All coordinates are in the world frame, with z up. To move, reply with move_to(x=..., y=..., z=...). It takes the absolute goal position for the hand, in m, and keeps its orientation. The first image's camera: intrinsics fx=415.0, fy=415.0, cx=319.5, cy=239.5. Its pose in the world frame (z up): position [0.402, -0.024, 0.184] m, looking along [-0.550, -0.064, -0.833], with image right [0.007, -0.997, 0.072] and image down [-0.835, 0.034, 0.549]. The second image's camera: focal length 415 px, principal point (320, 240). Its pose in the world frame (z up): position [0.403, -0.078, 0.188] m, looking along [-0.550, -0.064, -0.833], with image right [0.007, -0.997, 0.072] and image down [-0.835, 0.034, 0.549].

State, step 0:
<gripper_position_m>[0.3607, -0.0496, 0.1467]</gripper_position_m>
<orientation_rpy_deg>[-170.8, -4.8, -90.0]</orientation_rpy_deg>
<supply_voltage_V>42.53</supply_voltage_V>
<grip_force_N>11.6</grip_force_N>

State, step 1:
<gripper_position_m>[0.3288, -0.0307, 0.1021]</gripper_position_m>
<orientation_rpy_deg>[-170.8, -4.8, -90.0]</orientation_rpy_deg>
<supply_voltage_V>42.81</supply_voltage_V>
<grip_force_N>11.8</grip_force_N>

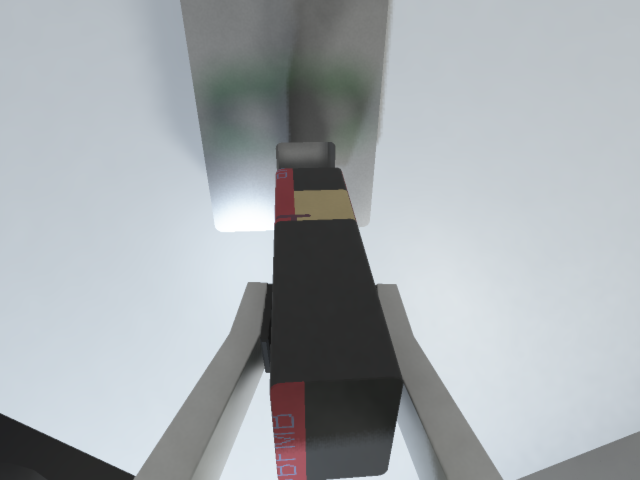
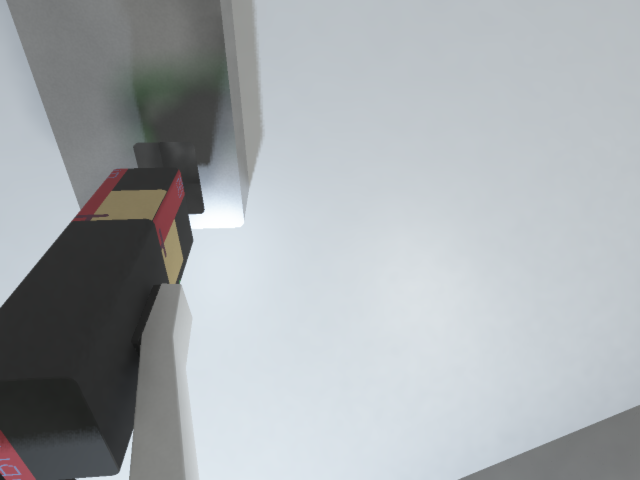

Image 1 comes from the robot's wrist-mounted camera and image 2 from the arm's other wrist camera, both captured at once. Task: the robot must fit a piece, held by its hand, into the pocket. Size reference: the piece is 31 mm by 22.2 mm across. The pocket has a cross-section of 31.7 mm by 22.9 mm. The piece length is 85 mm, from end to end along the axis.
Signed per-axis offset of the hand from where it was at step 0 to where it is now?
[-0.0319, 0.0189, -0.0446]
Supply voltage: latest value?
42.81 V
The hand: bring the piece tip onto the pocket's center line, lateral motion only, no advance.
move_to(x=0.3285, y=-0.0307, z=0.1021)
